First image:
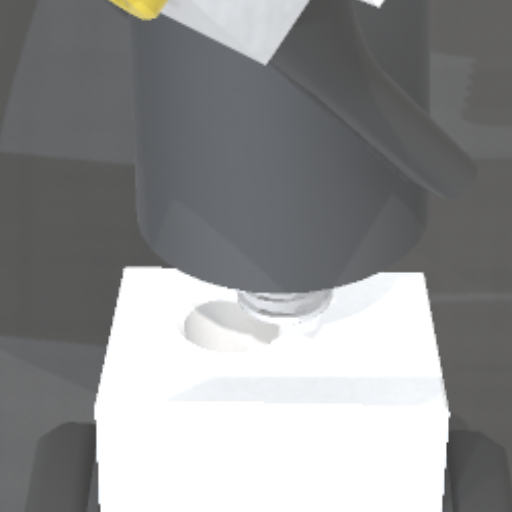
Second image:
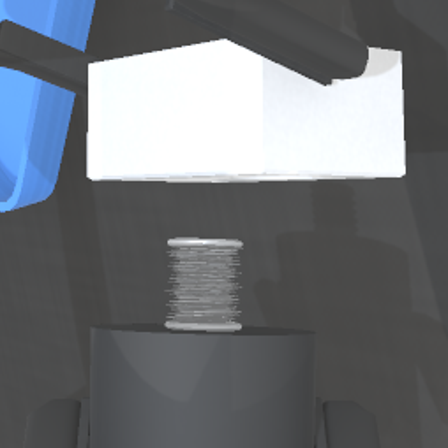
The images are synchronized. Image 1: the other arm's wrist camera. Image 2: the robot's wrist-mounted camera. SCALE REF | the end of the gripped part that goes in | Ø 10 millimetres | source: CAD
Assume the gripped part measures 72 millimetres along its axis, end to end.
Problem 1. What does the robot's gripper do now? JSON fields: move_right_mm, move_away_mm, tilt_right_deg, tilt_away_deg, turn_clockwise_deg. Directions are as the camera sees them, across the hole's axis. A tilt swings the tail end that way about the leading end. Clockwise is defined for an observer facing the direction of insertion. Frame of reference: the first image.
{"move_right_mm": -5.5, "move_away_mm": 7.4, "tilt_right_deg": 2, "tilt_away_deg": 3, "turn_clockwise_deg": 0}

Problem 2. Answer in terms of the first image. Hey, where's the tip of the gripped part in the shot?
[284, 296]

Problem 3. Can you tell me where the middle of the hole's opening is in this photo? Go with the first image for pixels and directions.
[231, 318]

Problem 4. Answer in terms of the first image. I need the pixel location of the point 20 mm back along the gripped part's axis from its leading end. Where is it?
[281, 123]

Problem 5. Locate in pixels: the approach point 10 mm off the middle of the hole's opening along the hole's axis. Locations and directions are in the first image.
[231, 238]

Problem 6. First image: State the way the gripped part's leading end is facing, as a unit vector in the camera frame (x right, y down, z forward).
[0.03, 0.91, 0.42]

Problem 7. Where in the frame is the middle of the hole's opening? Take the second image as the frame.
[275, 178]

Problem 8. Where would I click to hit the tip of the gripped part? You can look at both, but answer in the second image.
[205, 239]

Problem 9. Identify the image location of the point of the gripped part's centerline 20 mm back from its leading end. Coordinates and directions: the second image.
[202, 403]

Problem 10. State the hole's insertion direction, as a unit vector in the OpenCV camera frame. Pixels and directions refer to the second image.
[0.00, -0.99, 0.16]

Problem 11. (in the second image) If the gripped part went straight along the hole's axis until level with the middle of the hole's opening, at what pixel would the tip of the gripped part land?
[204, 178]

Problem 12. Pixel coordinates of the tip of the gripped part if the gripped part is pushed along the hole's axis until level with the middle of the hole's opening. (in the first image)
[283, 360]

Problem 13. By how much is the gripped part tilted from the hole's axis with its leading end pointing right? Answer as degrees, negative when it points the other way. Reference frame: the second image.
1.3

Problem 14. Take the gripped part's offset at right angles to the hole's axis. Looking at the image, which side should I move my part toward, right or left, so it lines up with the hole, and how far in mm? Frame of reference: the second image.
Right, 9.2 mm

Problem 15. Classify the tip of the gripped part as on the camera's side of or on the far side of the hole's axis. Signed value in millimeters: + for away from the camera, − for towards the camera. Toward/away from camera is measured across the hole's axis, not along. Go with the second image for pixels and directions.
-0.8

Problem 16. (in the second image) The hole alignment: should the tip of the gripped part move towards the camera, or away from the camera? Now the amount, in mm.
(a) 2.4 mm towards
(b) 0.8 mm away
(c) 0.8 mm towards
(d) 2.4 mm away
b
